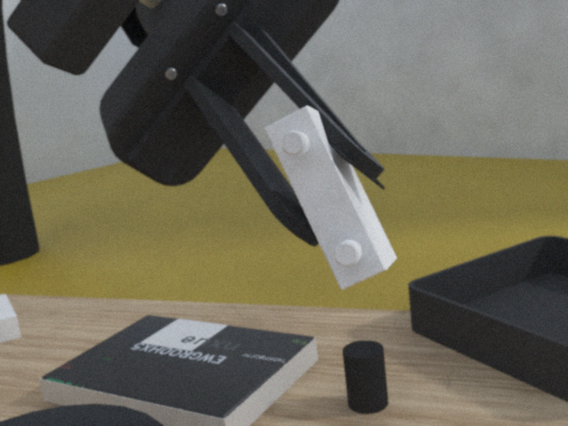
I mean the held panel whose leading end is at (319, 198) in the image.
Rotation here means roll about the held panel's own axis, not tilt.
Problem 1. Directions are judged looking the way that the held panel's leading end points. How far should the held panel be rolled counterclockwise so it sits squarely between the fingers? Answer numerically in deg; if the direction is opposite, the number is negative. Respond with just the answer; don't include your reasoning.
-22

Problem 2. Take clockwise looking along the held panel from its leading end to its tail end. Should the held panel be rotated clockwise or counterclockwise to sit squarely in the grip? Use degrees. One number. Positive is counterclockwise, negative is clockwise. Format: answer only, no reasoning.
22
